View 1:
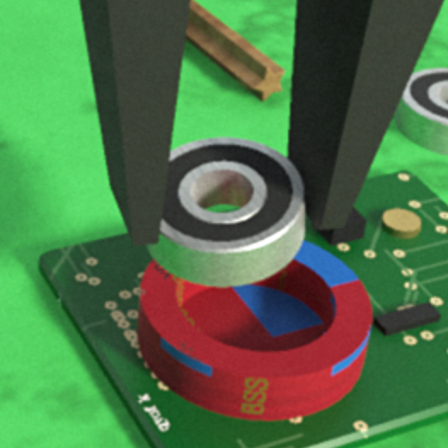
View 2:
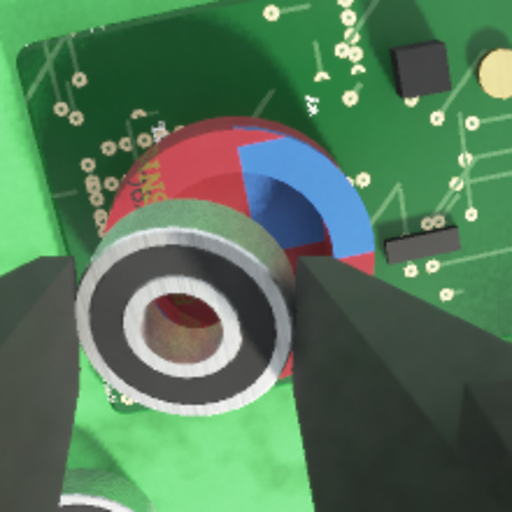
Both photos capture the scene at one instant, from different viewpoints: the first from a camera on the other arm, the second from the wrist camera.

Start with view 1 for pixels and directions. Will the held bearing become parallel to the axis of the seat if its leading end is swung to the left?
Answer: Yes
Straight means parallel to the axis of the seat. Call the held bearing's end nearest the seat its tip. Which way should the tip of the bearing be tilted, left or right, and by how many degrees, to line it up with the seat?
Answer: Left, 6 degrees
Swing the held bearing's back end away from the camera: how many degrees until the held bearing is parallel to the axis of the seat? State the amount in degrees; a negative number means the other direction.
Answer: 10
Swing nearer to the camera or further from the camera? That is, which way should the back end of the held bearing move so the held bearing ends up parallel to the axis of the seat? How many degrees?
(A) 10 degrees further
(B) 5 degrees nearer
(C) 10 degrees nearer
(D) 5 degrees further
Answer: A
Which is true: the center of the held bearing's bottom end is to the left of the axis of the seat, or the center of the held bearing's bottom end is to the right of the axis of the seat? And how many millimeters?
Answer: Left, 6.3 mm
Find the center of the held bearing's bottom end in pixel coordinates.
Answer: (223, 226)
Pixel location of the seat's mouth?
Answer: (256, 297)
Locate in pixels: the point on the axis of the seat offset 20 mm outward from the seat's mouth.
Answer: (271, 192)
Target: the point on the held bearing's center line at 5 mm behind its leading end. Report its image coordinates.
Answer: (222, 202)
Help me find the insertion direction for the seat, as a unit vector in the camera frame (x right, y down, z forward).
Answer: [-0.07, 0.85, 0.51]
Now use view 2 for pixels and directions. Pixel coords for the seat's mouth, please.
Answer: (238, 265)
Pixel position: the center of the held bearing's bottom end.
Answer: (192, 294)
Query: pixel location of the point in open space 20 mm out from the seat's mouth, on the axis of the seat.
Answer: (249, 332)
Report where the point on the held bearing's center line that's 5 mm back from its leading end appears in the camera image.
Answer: (184, 317)
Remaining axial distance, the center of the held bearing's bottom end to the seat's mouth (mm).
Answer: 13.2 mm
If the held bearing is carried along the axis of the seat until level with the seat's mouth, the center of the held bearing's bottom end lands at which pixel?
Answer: (191, 254)
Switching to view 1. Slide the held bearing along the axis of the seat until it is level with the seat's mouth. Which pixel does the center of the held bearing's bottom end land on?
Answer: (215, 294)
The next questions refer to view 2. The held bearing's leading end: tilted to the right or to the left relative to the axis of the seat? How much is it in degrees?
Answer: Right, 10 degrees
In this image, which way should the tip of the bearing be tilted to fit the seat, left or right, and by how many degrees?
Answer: Left, 10 degrees
